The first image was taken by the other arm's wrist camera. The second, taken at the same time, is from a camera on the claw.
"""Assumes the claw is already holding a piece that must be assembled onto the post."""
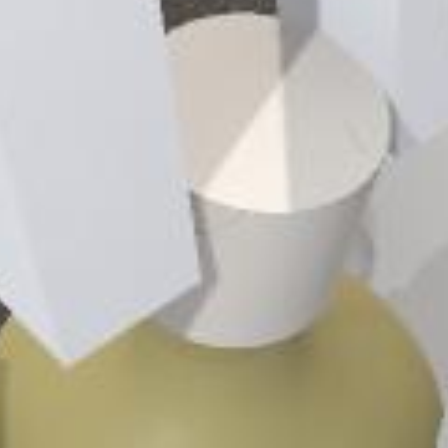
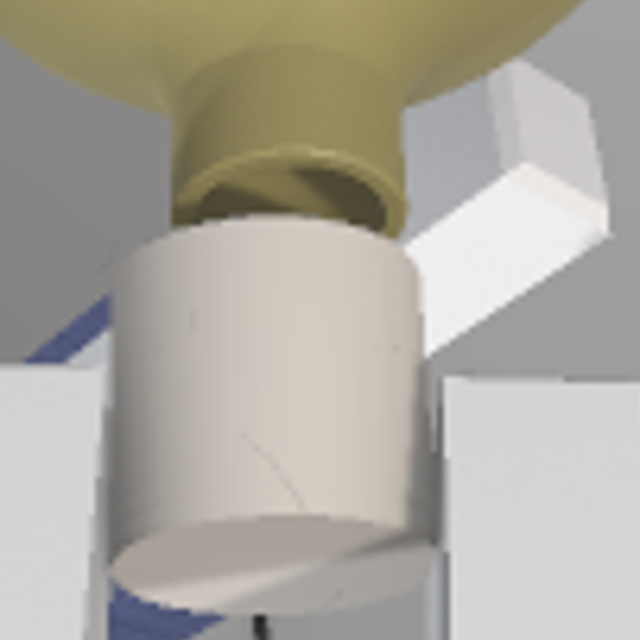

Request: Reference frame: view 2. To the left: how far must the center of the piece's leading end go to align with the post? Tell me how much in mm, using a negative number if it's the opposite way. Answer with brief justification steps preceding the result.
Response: Leading end at x=265, y=284, post at x=289, y=220
Gap along the axis ≈ 3.2 mm
Pushed straight on, it lands at x=264, y=246
Its miss has a component of 26.5 px to the left
Scale that way ≈ 14.17 px/mm
Offset = 26.5 / 14.17 = 1.9 mm
So: -1.9
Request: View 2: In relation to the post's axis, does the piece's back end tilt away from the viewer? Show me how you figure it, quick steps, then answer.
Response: If it were straight, the piece would be seen about 58° from end-on
It's seen about 64° from end-on
Its back end leans 64 - 58 = 6° away from the viewer, so its leading end points toward the viewer
So: Yes
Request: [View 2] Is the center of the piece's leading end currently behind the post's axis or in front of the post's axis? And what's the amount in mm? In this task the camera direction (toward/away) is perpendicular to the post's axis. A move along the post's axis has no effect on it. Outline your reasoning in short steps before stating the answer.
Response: View 2: leading end at x=265, y=284, post at x=289, y=220
View 1: leading end at x=228, y=251, post at x=219, y=243
Let g be the gap along the axis, d the offset away from view 2's camera, and s the offset to the right in view 2
s ≈ -1.9 mm
In view 2 it looks 4.5 mm out along the axis: 0.83 g + 0.56 d = 4.5
In view 1 it looks -0.7 mm out along the axis: 0.65 g - 0.55 d + 0.53 s = -0.7
Solving: g = 3.2 mm, d = 3.3 mm
So: Behind, 3.3 mm
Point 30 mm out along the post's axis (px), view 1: x=234, y=10
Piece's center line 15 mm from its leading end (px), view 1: x=249, y=153
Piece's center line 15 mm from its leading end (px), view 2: x=271, y=482
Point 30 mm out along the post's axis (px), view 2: x=303, y=612
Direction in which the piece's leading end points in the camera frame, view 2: [-0.05, -0.94, 0.33]
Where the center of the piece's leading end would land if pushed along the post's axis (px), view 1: x=226, y=272
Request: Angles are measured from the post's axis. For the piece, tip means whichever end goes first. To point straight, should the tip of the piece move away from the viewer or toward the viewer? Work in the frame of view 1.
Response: toward
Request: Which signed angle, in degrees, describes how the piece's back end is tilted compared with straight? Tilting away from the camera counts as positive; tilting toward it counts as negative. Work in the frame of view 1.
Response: -5°
